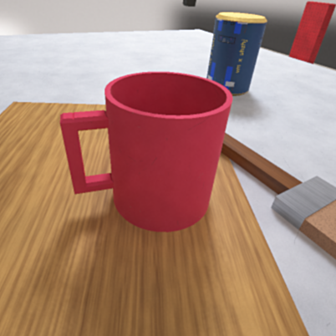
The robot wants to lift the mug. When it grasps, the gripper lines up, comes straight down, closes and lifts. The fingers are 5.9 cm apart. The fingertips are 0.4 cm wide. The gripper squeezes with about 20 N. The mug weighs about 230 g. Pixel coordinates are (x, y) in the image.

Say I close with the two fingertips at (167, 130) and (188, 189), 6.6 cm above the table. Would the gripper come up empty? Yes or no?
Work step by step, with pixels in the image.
Way in: clear.
The fingers overlap it by 2.4 cm from their tips.
Width at the pads: 0.3 cm
Once gripped, the pads press on it head-on.
Weight: about 230 g
Center of mass: (156, 157), 3.8 cm horizontally from the middle of where it's gripped
The pads can hold that.
Answer: No
